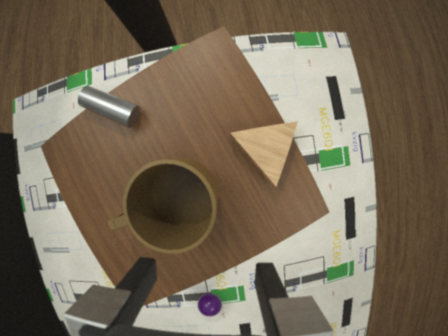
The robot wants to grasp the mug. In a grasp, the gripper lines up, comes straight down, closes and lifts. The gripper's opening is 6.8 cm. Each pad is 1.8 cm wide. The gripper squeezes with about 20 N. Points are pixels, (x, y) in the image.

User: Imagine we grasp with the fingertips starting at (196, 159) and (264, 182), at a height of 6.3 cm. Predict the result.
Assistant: A finger hits the mug on the way in.
